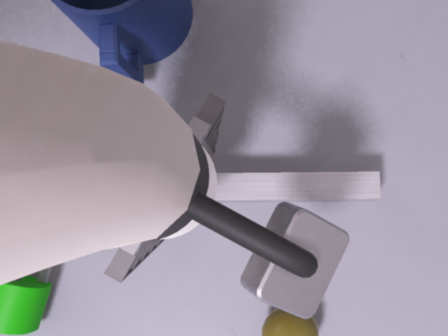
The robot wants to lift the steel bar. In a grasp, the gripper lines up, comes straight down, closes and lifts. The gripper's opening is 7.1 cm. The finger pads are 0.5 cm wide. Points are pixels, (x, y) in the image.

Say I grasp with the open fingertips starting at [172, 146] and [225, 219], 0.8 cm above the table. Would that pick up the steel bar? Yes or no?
No
